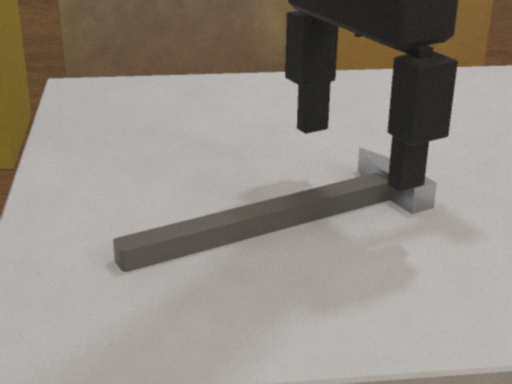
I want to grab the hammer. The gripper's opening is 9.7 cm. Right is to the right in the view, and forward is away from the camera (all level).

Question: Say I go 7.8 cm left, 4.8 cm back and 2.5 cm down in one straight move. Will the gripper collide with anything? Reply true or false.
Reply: false
